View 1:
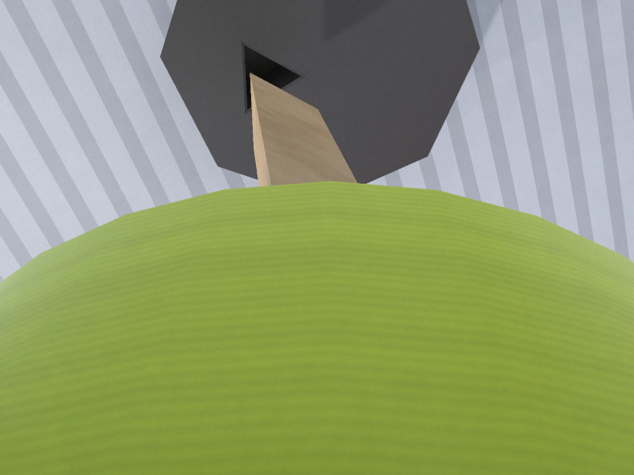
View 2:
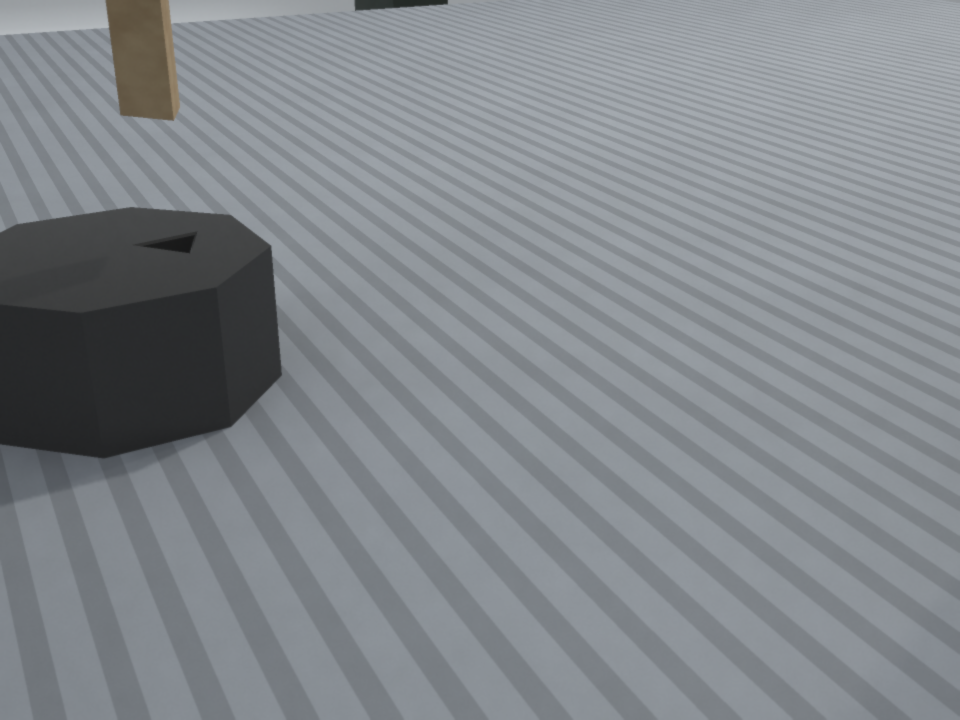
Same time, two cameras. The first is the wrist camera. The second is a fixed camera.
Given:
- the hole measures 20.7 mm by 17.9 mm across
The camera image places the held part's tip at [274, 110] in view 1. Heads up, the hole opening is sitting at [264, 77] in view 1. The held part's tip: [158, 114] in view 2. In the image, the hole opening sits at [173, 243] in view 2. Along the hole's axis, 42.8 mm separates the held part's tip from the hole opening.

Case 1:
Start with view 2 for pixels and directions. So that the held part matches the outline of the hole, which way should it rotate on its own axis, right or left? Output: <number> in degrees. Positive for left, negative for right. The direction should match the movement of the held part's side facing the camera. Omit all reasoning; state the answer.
0
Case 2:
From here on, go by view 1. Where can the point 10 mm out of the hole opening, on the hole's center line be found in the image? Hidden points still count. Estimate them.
[266, 84]
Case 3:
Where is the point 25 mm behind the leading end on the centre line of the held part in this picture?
[281, 137]
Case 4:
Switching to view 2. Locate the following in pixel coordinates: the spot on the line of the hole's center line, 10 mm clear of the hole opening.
[170, 214]
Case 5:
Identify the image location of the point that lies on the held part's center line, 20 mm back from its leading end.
[150, 49]
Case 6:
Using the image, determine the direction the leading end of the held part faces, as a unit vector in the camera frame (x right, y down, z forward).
[0.00, 0.91, 0.42]
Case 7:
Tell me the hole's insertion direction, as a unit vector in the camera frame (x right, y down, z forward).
[0.00, 0.91, 0.41]
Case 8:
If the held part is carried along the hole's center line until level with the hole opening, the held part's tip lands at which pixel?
[173, 243]
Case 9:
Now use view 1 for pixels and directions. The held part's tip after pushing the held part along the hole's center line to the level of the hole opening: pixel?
[264, 78]
